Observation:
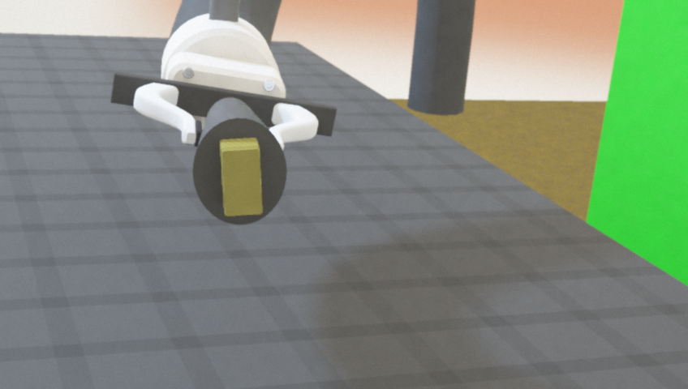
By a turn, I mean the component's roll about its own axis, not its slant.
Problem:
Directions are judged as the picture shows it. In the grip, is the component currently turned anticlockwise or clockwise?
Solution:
anticlockwise
